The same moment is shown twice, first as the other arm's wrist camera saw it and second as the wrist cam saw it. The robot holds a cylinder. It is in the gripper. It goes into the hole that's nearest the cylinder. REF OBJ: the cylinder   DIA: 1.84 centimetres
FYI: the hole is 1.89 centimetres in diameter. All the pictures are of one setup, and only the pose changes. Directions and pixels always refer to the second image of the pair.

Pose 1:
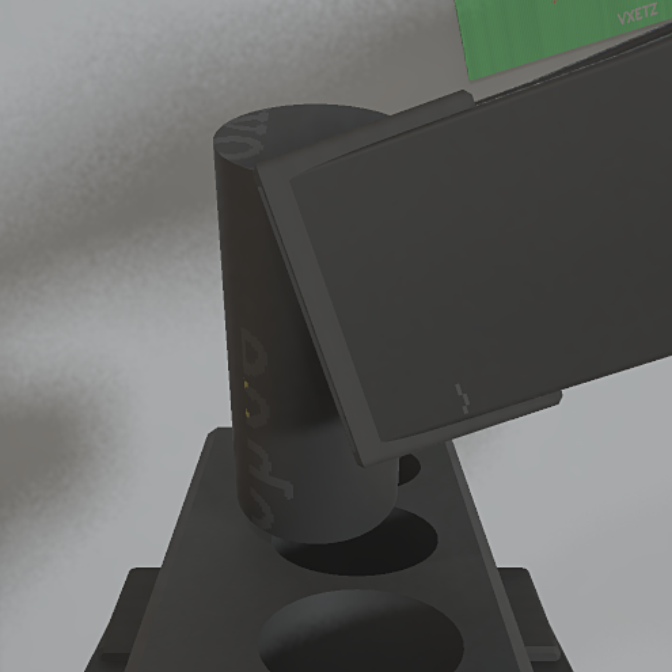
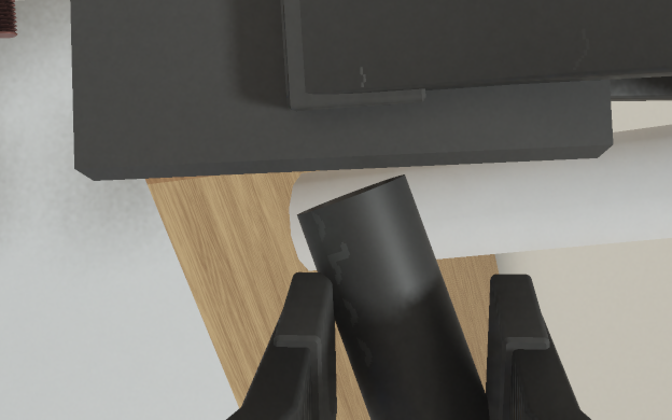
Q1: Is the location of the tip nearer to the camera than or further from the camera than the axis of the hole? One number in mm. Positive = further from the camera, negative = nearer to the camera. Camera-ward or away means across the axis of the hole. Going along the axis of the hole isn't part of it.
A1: 4.4
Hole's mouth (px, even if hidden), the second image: [366, 165]
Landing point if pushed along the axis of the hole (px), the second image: [350, 165]
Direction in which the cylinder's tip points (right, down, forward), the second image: [-0.35, -0.94, 0.04]

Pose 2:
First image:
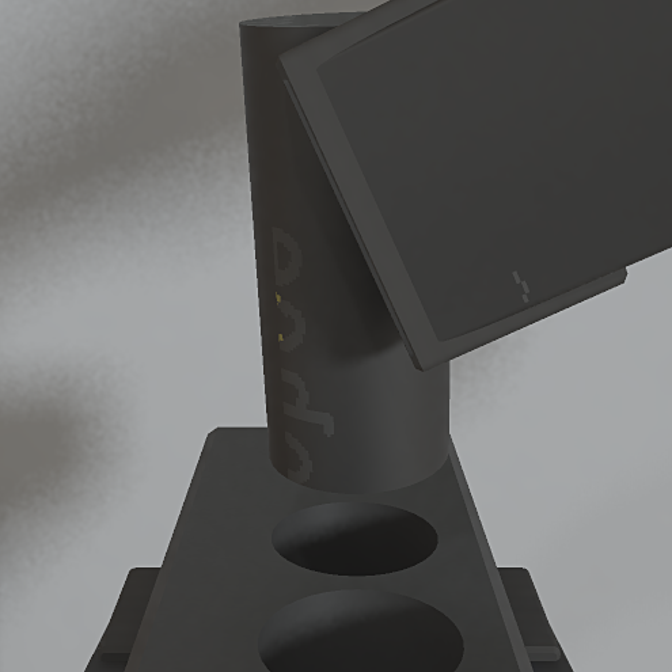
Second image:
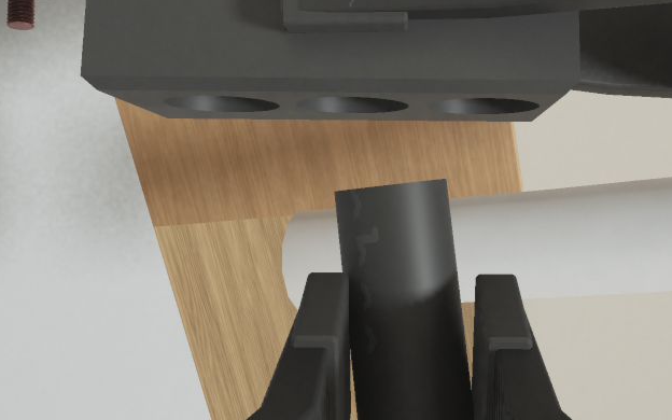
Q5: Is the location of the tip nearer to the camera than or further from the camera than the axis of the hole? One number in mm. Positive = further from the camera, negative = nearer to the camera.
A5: -0.5
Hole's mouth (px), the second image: [352, 105]
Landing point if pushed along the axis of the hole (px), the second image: [391, 105]
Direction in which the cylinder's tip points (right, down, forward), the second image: [-0.11, -0.99, 0.11]
